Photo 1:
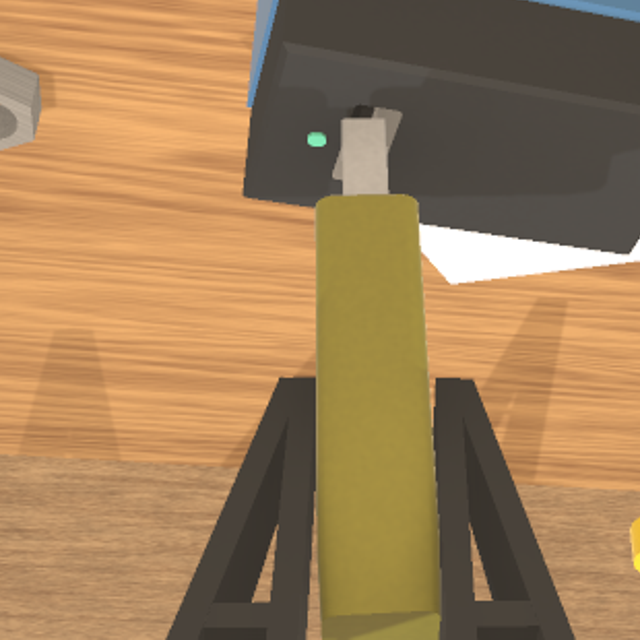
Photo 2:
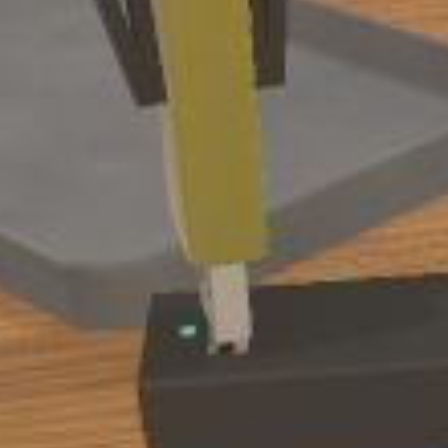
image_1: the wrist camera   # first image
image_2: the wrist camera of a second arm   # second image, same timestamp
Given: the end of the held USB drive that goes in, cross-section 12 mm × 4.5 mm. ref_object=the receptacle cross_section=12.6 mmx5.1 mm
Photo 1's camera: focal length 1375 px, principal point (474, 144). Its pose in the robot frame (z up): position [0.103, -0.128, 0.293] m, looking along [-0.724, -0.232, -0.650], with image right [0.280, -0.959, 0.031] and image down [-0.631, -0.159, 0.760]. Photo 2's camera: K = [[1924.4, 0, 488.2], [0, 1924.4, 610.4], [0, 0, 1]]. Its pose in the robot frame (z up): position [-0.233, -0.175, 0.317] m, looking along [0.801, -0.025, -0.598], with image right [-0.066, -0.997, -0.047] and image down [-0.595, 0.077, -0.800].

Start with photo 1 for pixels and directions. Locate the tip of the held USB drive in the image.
(363, 154)
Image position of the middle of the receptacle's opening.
(366, 146)
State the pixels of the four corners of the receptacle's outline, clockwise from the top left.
(355, 103), (403, 111), (375, 185), (330, 178)
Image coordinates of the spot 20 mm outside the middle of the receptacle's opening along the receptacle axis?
(362, 301)
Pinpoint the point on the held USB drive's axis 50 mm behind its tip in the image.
(378, 614)
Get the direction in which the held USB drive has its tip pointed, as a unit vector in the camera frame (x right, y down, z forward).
[-0.08, -0.76, 0.65]
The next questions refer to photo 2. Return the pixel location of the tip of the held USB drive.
(226, 321)
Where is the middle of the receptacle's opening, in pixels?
(229, 329)
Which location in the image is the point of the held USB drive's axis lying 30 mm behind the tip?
(206, 99)
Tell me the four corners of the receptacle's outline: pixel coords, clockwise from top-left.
(212, 308), (250, 306), (247, 351), (207, 354)
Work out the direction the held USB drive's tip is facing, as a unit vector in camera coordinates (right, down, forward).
[0.00, 0.81, 0.59]
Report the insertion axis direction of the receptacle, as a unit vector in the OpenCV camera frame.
[0.05, 0.80, 0.60]
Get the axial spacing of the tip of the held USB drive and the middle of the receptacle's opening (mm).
1.2 mm
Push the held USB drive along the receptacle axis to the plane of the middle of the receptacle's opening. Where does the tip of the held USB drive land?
(227, 330)
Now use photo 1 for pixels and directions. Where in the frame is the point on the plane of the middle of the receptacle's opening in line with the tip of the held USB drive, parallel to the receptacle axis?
(363, 145)
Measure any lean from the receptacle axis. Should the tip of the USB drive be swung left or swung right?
It should be swung right.
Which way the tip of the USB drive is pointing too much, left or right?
It points too much to the left.
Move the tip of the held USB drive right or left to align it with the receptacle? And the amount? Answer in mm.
right, 0.3 mm
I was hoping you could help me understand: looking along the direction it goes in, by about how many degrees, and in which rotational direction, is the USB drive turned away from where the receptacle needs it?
13° counterclockwise
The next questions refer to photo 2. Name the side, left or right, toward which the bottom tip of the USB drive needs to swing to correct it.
right
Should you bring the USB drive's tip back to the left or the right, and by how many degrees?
The right, 3°
